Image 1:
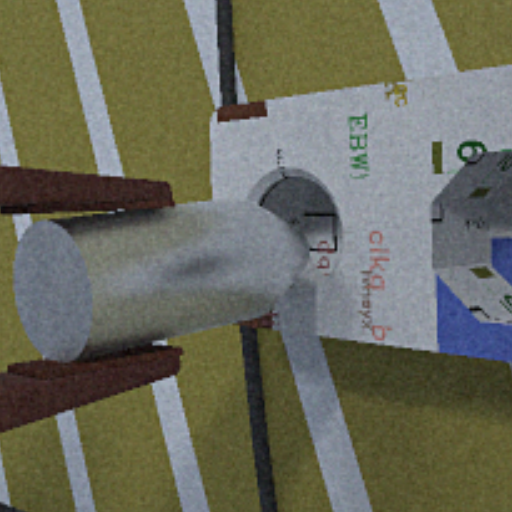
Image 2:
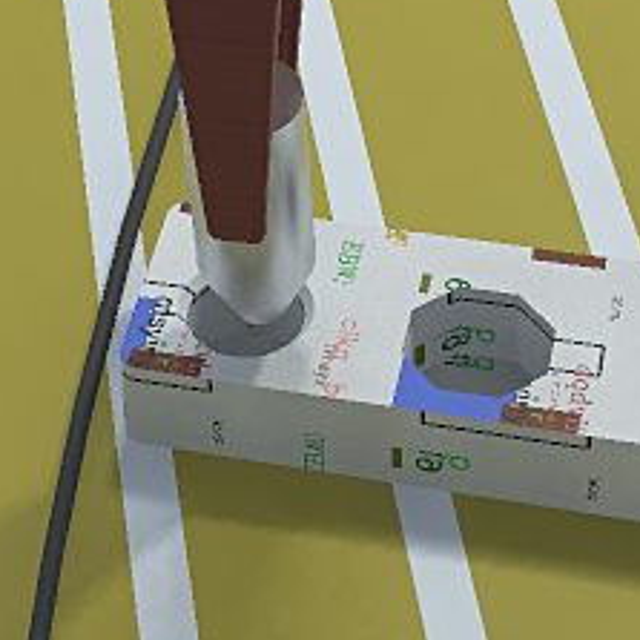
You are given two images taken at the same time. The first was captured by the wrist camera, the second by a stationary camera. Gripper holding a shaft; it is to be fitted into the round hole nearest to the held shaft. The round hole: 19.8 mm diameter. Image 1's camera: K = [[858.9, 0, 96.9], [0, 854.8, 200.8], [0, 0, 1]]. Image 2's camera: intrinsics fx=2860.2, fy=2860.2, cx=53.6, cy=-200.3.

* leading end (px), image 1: (289, 249)
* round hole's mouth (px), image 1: (288, 233)
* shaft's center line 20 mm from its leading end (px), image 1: (201, 265)
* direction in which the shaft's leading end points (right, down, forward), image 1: [0.81, -0.09, 0.58]
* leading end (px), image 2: (261, 305)
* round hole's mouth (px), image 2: (245, 307)
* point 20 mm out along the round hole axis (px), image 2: (241, 218)
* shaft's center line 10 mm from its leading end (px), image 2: (257, 263)
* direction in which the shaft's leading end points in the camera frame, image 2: [0.11, 0.79, 0.60]
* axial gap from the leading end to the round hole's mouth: 0.0036 m
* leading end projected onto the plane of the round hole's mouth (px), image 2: (261, 321)
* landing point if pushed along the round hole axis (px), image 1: (303, 248)
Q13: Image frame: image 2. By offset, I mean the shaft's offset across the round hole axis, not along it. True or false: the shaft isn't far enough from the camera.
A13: True
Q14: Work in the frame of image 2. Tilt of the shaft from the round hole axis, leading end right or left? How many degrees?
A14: 2 degrees right
